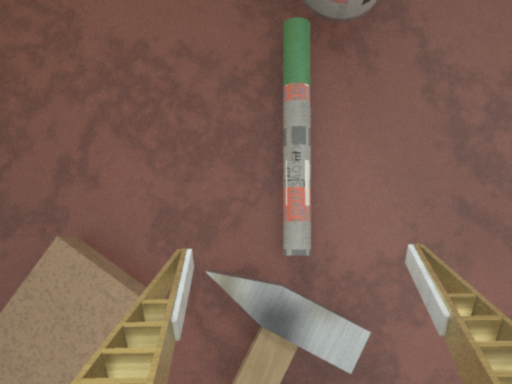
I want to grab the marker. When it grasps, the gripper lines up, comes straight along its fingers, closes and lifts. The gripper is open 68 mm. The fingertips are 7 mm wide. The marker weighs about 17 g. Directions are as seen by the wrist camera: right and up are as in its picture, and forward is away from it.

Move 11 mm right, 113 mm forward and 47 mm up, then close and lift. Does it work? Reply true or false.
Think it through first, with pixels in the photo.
Open fingertips: (240, 146) and (358, 143)
Their height above the table: 17 mm
Way in: clear.
The fingers overlap it by 1 mm from their tips.
They meet a corner or a slope.
That's too steep for friction to hold.
Answer: false
